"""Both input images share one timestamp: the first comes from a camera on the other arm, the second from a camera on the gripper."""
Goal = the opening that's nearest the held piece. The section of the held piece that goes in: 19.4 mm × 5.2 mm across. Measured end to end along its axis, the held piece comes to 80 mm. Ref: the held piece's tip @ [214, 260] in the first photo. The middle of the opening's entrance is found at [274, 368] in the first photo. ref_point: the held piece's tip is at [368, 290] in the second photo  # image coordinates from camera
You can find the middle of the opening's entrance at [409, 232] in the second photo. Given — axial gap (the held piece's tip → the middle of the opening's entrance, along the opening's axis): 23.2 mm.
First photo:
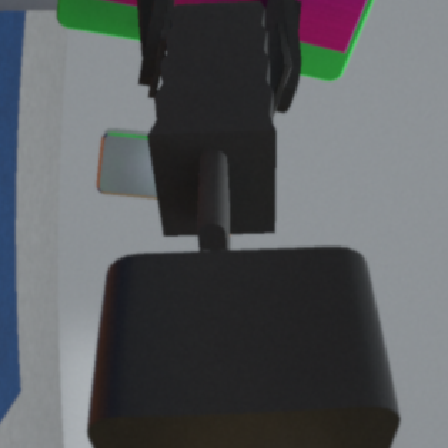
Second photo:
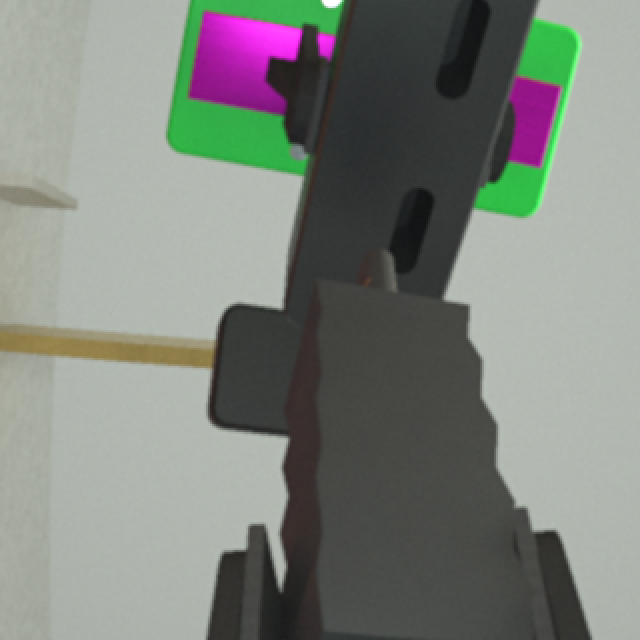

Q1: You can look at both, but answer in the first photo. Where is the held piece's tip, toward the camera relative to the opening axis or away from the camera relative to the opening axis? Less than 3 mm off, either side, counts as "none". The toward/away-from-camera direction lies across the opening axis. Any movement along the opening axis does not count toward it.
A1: none

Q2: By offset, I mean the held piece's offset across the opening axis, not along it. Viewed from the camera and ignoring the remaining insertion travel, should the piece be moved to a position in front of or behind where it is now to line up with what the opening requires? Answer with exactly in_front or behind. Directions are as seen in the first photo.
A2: behind

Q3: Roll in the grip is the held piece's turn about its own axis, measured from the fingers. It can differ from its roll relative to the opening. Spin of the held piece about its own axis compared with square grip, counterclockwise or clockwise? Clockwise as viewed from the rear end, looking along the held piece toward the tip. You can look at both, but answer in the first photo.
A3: Clockwise
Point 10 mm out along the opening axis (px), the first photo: [269, 318]
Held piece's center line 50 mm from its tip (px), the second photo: [384, 501]
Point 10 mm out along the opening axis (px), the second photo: [413, 258]
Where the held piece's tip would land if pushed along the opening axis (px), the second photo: [364, 226]
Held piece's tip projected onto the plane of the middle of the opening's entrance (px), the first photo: [215, 369]
